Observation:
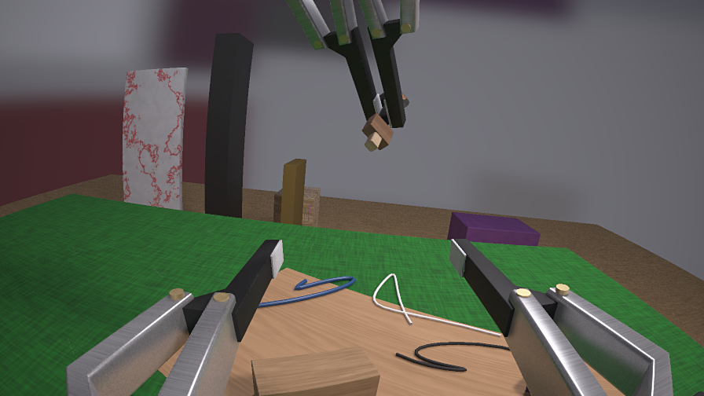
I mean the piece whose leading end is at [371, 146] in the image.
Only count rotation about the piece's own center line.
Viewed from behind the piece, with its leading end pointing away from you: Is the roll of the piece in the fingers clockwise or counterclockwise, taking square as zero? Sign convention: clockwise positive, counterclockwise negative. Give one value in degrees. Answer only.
28

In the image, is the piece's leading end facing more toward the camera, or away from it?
toward

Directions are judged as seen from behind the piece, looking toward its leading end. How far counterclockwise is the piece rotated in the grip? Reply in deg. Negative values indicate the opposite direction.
-28
